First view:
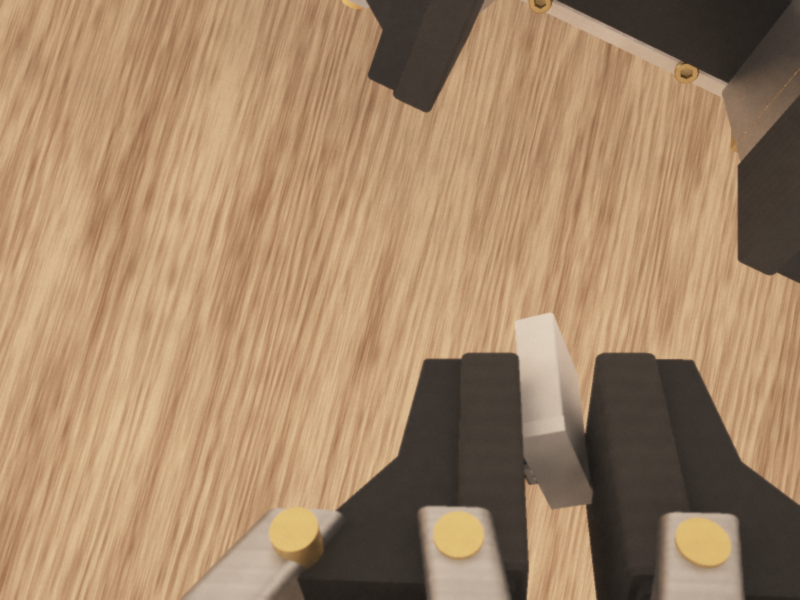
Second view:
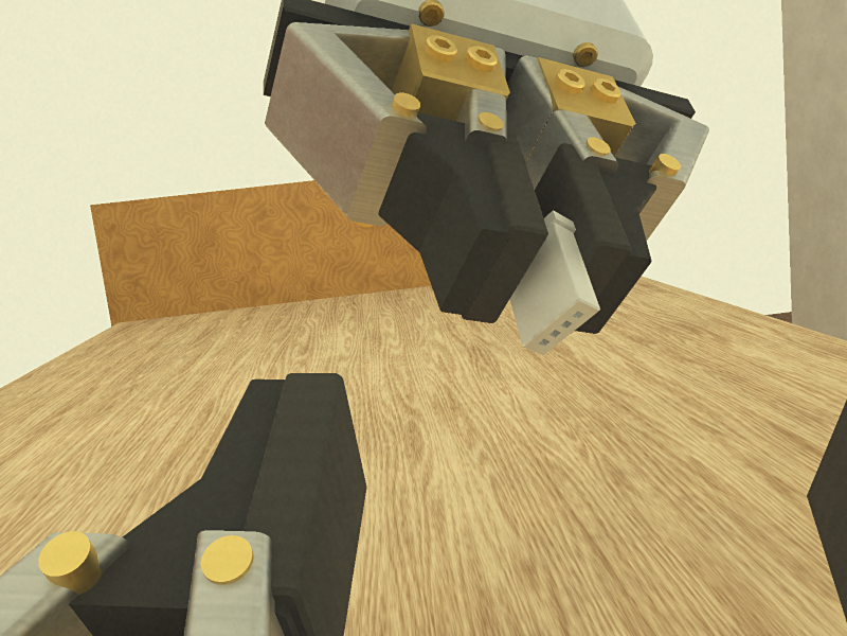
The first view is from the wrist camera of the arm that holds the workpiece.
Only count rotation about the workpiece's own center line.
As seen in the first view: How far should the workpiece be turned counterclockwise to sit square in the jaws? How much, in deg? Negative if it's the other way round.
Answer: -19
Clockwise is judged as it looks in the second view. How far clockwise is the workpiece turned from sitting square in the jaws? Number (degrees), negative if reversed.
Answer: 19
